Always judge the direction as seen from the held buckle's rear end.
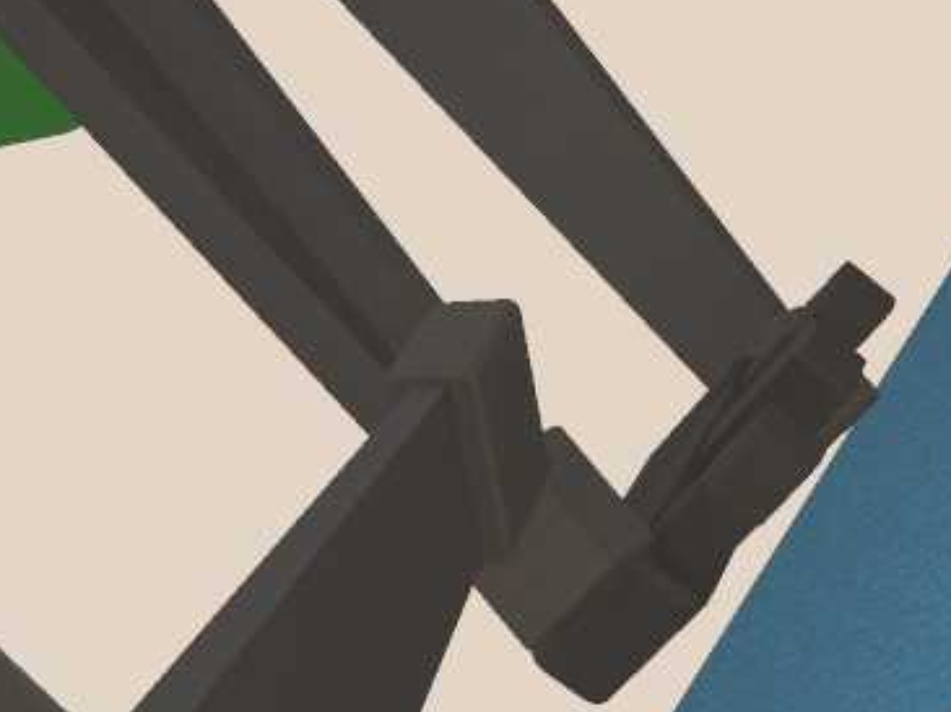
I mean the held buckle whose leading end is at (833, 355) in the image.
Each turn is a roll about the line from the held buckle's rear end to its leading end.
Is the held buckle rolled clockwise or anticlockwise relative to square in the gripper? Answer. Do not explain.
clockwise
